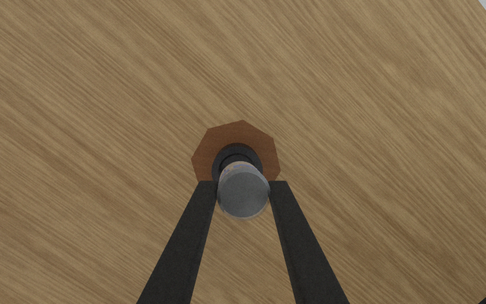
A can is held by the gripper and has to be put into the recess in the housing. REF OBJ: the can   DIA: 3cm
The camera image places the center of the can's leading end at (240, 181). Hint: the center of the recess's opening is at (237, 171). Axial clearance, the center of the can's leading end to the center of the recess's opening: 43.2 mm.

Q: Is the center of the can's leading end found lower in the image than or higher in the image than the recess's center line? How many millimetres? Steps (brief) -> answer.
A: Leading end at (240, 181), recess at (237, 171)
Gap along the axis ≈ 43.2 mm
Pushed straight in, it lands at (238, 166)
Its miss has a component of 5.3 px up in the image
Scale that way ≈ 1.03 px/mm
Offset = 5.3 / 1.03 = 5.1 mm
So: higher, 5.1 mm
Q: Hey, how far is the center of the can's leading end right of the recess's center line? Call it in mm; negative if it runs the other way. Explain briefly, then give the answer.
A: Leading end at (240, 181), recess at (237, 171)
Gap along the axis ≈ 43.2 mm
Pushed straight in, it lands at (238, 166)
Its miss has a component of 1.7 px right
Scale that way ≈ 1.06 px/mm
Offset = 1.7 / 1.06 = 1.6 mm
So: 1.6
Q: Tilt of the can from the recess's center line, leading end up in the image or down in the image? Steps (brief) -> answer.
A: Leading end at (240, 181)
30 mm back along its center line: (243, 192)
If it were straight, that would be at (241, 197)
The difference has a component of 5.2 px up in the image
At about 1.64 px/mm, that's 5.2 / 1.64 = 3.2 mm
Its tail end leans asin(3.2 / 30) = 6° that way, so its leading end points down in the image
So: down
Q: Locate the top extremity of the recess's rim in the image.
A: (237, 155)
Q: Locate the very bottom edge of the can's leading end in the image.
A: (240, 198)
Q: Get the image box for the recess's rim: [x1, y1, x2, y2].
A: [220, 155, 254, 187]
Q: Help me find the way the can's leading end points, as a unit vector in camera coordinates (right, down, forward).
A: [-0.08, -0.07, 0.99]
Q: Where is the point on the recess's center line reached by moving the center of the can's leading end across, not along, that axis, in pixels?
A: (237, 187)
